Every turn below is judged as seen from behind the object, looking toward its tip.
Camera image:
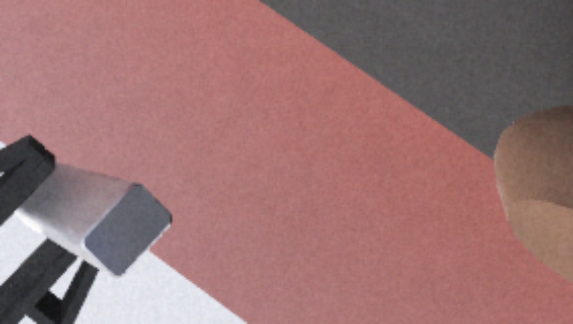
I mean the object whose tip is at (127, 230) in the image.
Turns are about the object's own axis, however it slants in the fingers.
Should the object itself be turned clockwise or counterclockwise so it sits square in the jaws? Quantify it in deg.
clockwise, 4°
